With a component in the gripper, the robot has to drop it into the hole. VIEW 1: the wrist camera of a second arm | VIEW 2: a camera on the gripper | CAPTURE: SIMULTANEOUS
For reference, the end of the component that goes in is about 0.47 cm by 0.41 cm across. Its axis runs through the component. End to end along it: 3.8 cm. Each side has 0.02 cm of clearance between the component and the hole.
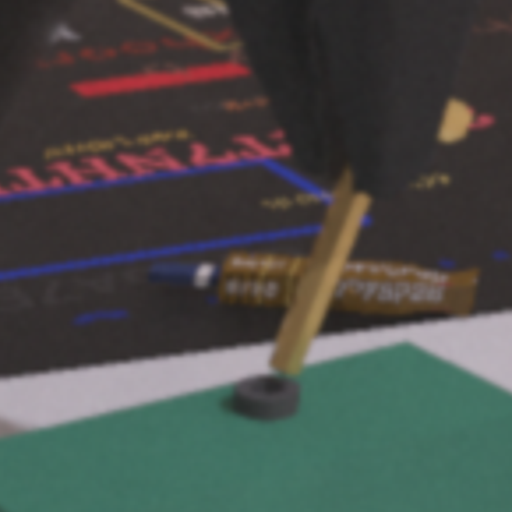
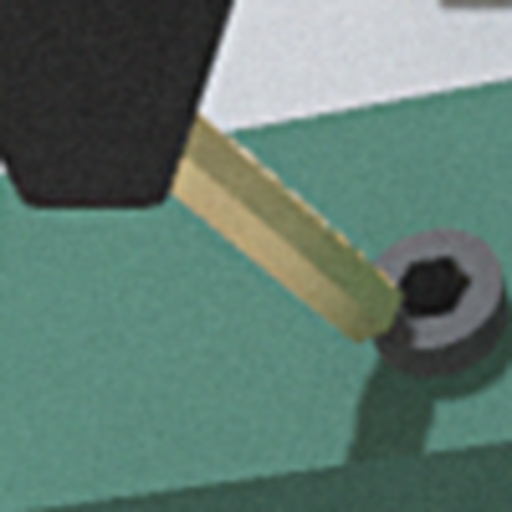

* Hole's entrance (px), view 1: x=267, y=387
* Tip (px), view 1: x=282, y=371
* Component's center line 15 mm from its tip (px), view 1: x=326, y=261
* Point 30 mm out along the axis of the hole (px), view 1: x=293, y=160
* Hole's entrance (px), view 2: x=431, y=287
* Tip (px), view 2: x=373, y=311
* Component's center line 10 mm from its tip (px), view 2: x=279, y=231
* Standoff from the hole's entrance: 0.09 cm
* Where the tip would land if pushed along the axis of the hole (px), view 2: x=376, y=320
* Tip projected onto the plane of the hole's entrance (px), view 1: x=281, y=377
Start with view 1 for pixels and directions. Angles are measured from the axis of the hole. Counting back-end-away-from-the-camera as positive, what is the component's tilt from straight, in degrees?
16 degrees
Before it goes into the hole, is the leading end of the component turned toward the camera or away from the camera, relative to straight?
toward
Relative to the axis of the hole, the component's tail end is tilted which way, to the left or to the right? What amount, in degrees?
Right, 15°
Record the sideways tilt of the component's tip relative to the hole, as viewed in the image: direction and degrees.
Left, 15°
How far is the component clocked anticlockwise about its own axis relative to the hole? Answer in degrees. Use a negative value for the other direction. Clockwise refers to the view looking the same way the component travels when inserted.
1
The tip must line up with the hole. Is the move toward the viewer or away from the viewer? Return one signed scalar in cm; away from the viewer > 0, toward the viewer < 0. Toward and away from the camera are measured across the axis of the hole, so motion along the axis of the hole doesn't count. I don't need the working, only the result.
-0.35
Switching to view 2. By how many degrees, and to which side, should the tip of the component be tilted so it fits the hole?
22° to the left
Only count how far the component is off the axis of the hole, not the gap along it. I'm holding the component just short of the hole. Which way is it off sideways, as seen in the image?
Left.
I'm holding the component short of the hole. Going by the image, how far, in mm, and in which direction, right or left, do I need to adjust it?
3.8 mm, right
